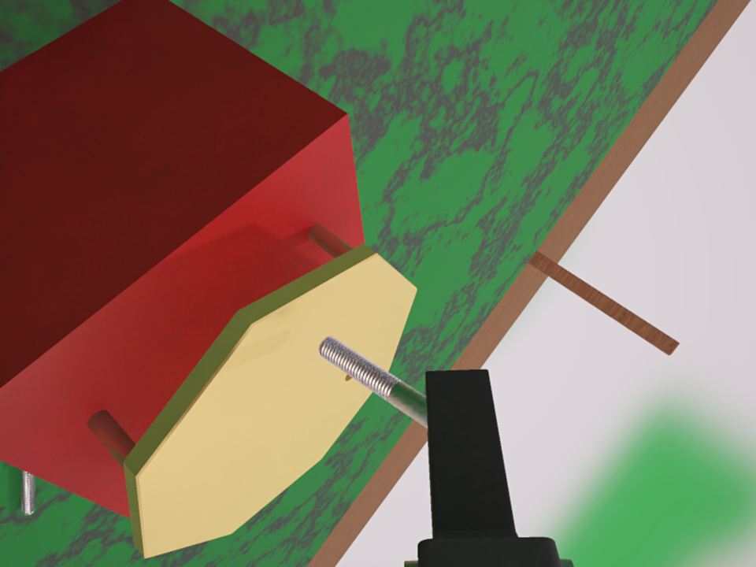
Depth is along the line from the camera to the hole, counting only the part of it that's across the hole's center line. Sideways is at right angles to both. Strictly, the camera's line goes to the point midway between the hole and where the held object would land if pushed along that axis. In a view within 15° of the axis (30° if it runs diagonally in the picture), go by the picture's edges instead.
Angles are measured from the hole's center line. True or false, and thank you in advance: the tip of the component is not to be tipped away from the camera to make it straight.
True

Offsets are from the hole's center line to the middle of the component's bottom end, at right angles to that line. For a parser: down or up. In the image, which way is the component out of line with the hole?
up

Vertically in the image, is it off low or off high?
High

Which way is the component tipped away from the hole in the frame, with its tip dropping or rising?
dropping

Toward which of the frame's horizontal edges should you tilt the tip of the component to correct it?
Toward the top edge

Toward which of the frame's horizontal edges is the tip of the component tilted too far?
Toward the bottom edge

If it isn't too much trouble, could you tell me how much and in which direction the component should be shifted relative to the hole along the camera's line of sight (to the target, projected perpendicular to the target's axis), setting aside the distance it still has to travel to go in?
43.8 mm away from the camera
